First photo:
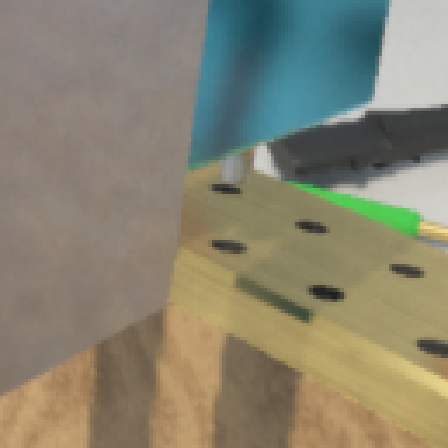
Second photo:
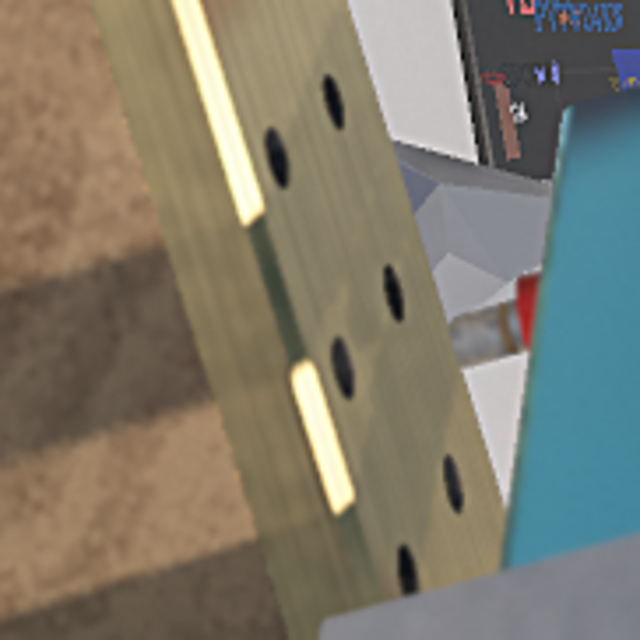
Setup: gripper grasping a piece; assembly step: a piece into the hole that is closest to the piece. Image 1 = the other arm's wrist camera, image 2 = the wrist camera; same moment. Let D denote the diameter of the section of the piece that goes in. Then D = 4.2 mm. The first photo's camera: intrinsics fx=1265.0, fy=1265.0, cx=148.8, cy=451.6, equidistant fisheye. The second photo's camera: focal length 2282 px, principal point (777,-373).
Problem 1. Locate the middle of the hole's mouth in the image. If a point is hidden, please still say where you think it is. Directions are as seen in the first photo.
(228,245)

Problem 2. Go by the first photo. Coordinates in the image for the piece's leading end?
(235,178)

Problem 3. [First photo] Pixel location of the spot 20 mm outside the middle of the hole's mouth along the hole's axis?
(249,107)

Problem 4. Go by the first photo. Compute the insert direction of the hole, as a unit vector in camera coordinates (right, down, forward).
[-0.12, 0.86, 0.50]

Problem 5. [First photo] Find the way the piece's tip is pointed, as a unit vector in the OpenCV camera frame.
[-0.12, 0.86, 0.50]

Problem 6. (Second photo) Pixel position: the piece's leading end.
(458,342)

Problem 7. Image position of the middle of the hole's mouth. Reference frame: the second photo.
(343,368)

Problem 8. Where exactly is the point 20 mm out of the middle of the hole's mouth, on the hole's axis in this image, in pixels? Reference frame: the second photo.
(577,301)

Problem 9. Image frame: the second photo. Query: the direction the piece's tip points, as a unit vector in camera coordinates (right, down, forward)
[-0.95, 0.29, 0.07]

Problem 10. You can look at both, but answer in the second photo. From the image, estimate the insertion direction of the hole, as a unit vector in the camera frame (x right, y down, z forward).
[-0.95, 0.29, 0.07]

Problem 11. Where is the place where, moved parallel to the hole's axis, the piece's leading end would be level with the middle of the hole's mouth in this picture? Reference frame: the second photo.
(341,376)

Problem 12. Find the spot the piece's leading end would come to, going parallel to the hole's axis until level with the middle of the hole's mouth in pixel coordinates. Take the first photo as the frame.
(225,247)

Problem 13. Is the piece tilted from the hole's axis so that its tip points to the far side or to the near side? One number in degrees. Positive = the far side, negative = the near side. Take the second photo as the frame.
0

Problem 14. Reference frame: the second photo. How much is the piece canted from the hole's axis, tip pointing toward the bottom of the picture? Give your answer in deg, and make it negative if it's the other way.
0

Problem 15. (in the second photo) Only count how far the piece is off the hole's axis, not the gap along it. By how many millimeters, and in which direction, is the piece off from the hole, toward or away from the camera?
0.9 mm toward the camera

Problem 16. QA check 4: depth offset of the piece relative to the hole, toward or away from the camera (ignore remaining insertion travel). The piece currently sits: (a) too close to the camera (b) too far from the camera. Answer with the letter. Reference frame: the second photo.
a
